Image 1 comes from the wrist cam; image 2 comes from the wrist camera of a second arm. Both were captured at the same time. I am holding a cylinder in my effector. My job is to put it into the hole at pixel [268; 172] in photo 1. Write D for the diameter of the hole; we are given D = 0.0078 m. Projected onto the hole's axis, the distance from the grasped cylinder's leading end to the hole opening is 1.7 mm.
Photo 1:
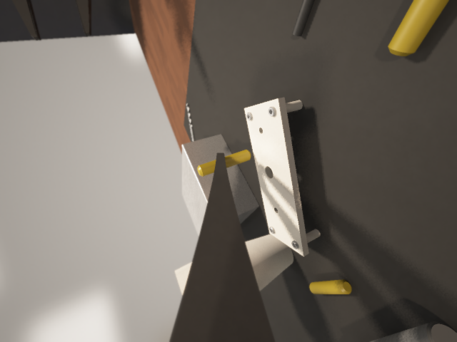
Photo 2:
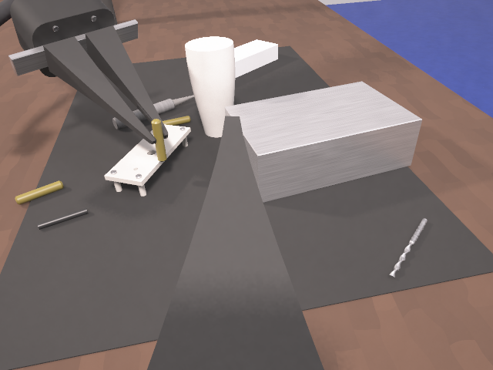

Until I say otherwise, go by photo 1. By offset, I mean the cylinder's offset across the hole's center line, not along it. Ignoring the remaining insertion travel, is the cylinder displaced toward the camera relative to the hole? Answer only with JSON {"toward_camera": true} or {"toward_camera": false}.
{"toward_camera": false}
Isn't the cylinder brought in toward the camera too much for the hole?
No
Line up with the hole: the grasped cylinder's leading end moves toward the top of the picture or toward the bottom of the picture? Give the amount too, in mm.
down, 15 mm
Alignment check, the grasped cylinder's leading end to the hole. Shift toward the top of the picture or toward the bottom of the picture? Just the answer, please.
down
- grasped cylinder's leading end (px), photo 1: [249, 154]
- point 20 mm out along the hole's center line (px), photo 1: [241, 182]
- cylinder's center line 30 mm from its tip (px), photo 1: [208, 168]
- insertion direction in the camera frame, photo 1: [0.88, -0.30, 0.36]
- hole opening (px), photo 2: [151, 152]
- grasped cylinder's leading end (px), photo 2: [162, 160]
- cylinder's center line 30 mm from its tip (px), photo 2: [157, 128]
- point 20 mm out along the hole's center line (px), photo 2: [146, 132]
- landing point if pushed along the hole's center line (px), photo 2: [162, 161]
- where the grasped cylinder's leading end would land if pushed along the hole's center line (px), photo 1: [251, 153]
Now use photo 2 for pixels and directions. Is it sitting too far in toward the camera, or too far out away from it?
Too far in toward the camera
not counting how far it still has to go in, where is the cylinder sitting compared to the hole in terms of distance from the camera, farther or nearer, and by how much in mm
nearer, 19 mm
